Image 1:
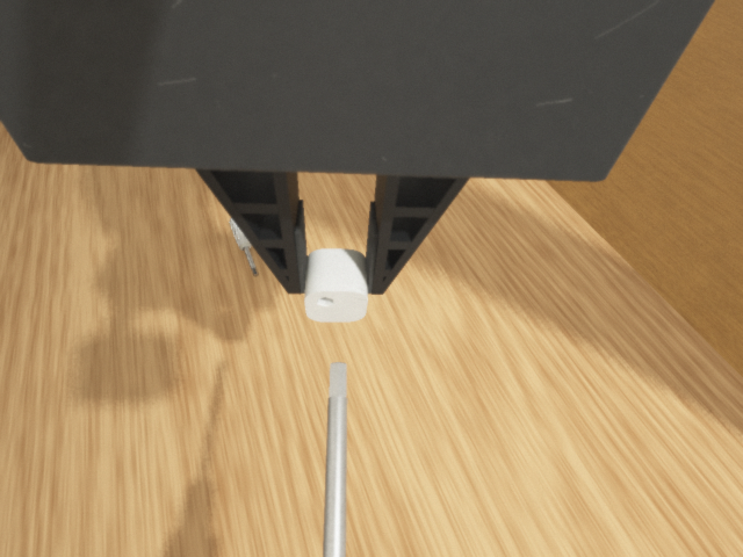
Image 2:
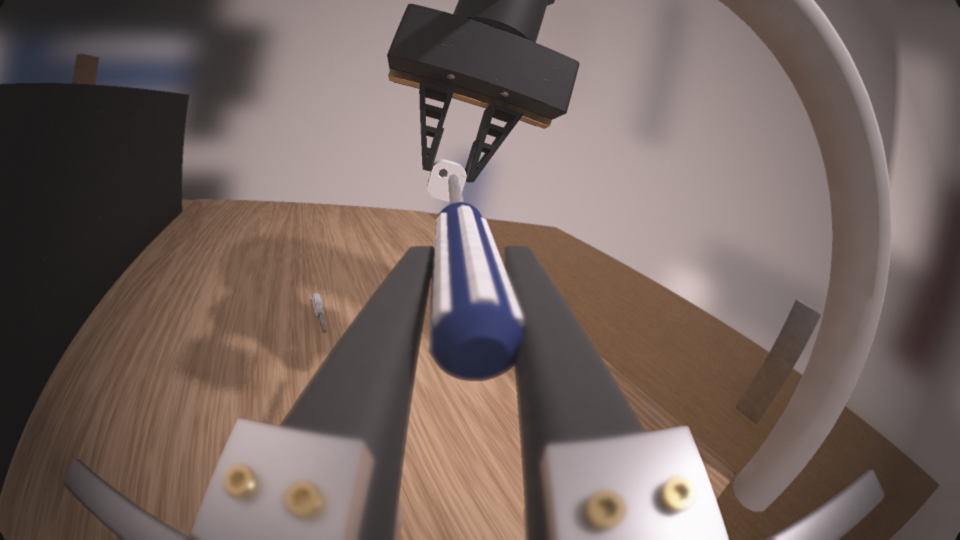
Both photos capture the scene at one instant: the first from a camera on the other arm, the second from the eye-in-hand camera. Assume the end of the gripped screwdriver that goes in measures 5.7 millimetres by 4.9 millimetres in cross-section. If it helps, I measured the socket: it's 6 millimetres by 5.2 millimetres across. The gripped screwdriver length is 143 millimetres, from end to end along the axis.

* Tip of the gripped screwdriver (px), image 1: (338, 364)
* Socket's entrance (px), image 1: (325, 301)
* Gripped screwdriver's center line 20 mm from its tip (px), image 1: (336, 435)
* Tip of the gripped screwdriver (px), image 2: (453, 178)
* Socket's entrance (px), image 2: (443, 173)
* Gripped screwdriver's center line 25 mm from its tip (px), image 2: (454, 188)
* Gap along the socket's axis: 22 mm
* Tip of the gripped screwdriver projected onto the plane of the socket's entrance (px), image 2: (450, 173)
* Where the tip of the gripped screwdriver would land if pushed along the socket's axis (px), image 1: (338, 299)
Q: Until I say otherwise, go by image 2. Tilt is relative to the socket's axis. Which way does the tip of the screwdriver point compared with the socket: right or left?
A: Right
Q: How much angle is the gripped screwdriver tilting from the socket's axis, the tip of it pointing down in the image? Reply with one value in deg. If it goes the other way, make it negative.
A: -2
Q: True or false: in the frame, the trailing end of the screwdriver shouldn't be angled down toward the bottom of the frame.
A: True
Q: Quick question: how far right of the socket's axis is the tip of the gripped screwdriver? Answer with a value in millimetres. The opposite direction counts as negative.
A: 5
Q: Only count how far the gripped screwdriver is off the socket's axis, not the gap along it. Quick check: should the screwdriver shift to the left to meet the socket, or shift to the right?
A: It should shift to the left.
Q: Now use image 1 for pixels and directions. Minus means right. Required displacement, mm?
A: 4 mm
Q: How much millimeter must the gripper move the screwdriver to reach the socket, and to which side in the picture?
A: 4 mm to the left
